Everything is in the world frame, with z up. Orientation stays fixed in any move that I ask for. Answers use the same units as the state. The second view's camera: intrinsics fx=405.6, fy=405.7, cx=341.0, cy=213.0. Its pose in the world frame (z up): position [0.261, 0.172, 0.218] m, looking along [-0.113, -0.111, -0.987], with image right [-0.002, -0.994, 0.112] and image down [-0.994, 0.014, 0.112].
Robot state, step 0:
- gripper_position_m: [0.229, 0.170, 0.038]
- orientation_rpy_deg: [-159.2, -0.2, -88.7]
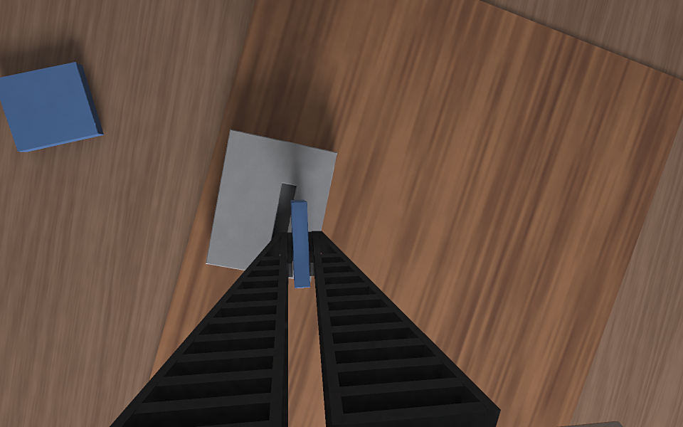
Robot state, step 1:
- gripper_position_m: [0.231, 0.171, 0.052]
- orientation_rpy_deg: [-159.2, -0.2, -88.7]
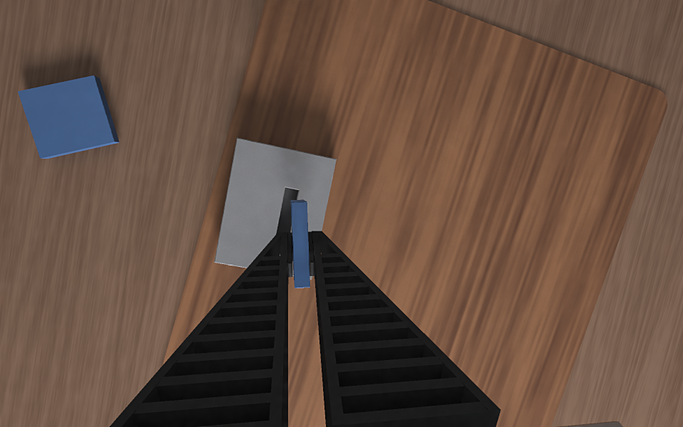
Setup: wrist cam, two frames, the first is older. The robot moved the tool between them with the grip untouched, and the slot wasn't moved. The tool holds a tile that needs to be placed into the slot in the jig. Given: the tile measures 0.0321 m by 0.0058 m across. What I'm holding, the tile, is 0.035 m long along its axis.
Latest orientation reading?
[-159.2, -0.2, -88.7]
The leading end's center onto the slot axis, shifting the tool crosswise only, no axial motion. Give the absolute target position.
[0.235, 0.177, 0.052]
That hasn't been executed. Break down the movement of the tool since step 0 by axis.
[0.002, 0.001, 0.014]
